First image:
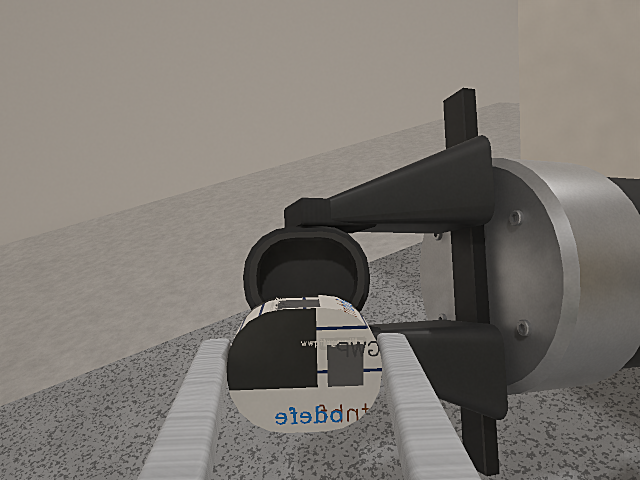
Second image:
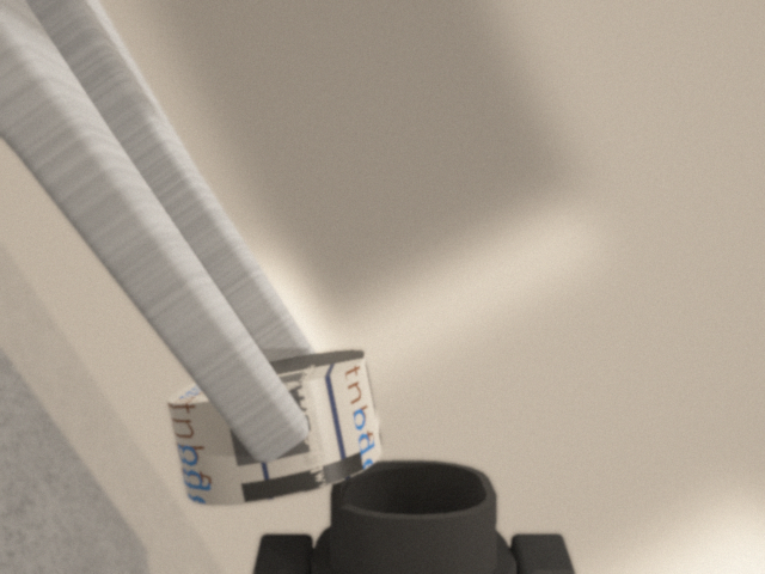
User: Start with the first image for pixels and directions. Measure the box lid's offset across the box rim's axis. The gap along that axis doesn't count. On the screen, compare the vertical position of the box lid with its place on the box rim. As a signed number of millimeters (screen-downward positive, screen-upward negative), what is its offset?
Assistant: +19.3 mm
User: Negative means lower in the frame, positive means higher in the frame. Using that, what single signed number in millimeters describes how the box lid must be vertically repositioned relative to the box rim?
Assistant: +19.3 mm
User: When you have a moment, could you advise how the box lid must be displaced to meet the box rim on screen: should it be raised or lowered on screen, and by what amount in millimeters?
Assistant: Raised, 19.3 mm
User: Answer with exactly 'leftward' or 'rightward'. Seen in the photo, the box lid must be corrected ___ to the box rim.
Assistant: rightward
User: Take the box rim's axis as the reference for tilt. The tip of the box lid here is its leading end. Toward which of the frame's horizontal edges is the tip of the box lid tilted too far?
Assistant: Toward the top edge
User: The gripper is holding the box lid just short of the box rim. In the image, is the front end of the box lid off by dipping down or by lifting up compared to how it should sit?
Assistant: up
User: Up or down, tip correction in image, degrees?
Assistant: Down 11°
